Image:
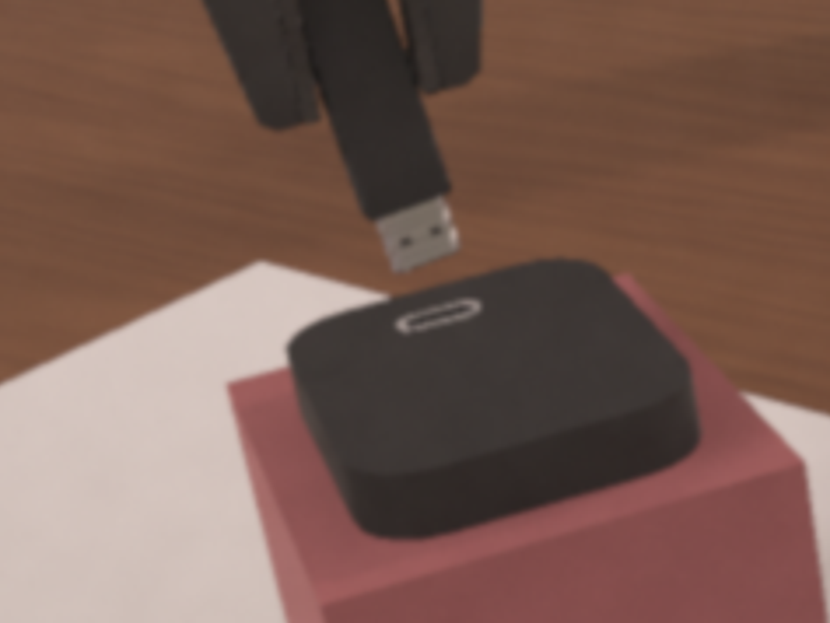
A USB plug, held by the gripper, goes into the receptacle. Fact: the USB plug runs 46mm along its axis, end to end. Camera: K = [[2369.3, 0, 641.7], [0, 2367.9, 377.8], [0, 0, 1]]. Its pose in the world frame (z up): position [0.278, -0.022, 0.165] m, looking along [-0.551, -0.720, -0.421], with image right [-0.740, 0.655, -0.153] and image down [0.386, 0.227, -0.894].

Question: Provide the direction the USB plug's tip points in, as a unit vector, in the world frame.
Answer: [-0.03, 0.20, -0.98]
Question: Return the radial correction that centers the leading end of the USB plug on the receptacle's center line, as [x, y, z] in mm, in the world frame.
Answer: [-2.6, -4.3, 0.0]
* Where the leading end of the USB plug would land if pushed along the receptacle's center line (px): (443, 331)
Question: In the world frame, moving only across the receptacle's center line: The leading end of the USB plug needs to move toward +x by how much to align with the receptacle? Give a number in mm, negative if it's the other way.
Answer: -2.6
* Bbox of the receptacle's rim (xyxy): [403, 304, 474, 327]
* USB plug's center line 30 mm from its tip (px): (341, 13)
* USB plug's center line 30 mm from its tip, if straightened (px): (376, 12)
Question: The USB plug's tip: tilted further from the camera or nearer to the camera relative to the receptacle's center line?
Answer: Nearer
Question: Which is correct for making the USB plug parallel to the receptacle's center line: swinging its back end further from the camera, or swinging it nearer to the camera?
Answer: Nearer
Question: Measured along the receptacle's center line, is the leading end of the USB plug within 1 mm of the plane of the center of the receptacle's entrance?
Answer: No
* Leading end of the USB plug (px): (428, 261)
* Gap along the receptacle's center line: 9.0 mm
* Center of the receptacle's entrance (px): (439, 315)
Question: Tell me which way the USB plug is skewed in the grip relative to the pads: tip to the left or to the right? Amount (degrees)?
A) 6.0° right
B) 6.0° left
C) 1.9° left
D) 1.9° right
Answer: A
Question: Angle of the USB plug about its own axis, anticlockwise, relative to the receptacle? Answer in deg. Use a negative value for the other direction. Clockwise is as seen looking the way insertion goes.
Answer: -0.8
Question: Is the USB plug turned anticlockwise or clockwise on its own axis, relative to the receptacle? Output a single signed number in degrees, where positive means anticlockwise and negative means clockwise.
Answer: -0.8
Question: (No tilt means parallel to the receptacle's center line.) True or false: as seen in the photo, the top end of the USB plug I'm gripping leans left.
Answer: True
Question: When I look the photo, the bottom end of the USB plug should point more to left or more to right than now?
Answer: left
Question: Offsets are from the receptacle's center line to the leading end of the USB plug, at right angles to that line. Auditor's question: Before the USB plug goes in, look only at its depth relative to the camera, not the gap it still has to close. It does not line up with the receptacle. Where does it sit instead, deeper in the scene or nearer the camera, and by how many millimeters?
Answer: Nearer the camera, 5.0 mm
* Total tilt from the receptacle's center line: 11.5°
